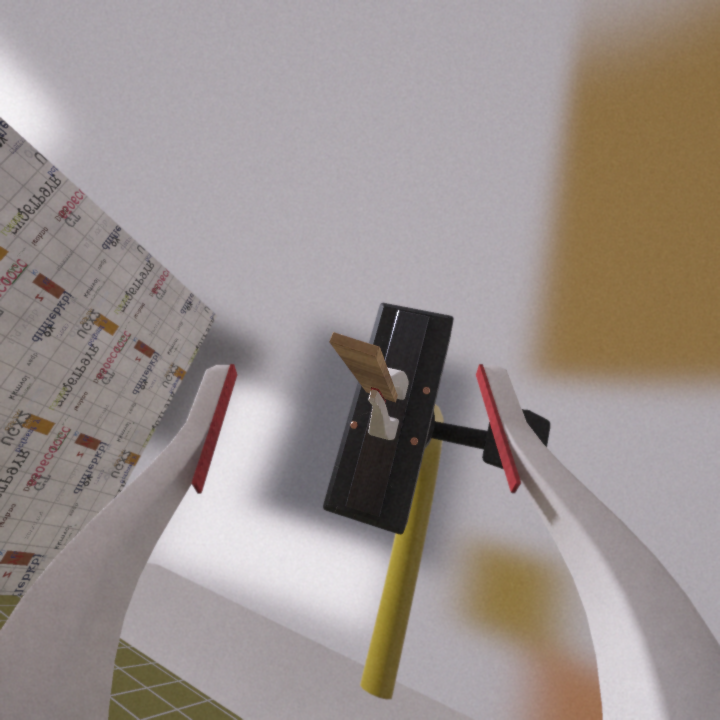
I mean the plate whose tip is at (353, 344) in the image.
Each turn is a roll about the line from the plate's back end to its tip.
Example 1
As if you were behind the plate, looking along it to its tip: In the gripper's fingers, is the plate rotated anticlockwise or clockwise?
anticlockwise

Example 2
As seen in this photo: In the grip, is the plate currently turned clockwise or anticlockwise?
clockwise

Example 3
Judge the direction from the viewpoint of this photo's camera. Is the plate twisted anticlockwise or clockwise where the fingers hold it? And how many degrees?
clockwise, 6°

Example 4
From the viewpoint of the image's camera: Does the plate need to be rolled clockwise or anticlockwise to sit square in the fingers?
anticlockwise

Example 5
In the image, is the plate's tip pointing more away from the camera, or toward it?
toward
